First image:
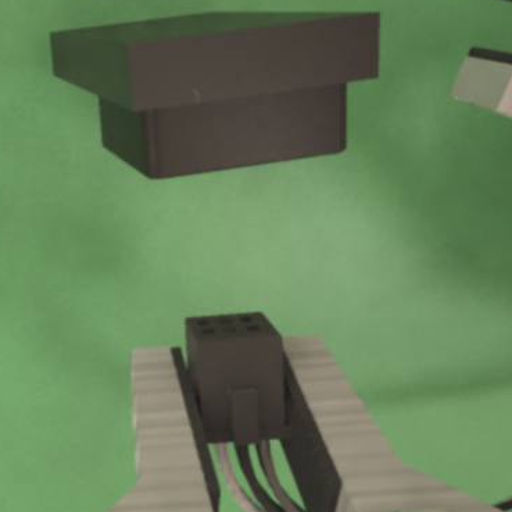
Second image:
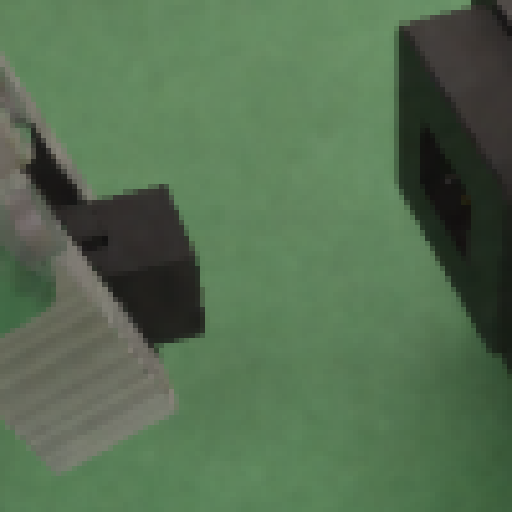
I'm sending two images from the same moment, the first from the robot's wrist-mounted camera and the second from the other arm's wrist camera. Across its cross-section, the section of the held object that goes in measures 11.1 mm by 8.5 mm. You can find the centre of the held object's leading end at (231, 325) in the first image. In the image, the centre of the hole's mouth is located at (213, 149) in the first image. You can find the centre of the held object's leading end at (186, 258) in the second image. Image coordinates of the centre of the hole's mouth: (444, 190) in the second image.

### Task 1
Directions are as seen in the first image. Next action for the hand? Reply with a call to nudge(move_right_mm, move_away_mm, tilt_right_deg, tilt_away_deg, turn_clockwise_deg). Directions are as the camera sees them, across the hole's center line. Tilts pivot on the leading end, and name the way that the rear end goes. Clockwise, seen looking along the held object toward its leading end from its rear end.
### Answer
nudge(-1.5, 1.2, 0, 3, 9)
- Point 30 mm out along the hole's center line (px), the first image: (221, 355)
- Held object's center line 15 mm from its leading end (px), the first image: (234, 424)
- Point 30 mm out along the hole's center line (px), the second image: (127, 280)
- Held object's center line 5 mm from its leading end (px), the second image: (131, 270)
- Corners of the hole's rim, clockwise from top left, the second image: (421, 115), (471, 198), (467, 267), (420, 183)
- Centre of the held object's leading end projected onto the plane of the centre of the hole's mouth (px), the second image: (448, 184)
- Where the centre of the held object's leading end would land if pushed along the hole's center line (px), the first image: (225, 150)

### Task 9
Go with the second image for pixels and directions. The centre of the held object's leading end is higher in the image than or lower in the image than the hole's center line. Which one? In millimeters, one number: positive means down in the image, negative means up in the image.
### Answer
-0.5
